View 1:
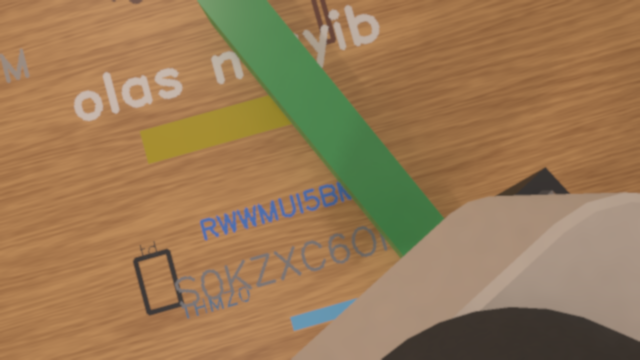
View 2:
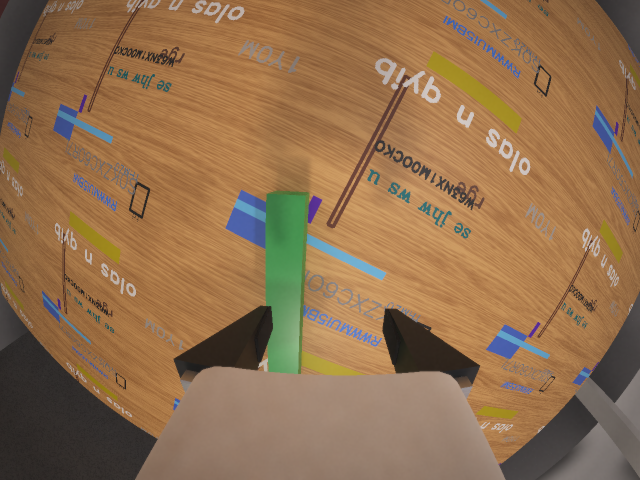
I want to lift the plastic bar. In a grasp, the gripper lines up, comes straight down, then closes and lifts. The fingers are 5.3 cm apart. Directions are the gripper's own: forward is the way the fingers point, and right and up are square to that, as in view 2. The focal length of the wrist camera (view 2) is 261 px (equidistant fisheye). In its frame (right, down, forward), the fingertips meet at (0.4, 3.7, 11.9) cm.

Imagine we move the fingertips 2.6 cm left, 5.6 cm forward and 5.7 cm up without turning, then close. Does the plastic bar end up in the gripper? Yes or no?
Yes

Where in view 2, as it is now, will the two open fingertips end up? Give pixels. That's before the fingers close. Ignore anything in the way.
(247, 189) and (331, 188)

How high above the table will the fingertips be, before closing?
1.3 cm

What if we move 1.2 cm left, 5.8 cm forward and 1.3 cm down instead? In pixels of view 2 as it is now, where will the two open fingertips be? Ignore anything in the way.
(273, 289) and (349, 291)

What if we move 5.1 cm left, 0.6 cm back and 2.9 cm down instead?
(187, 357) and (279, 370)
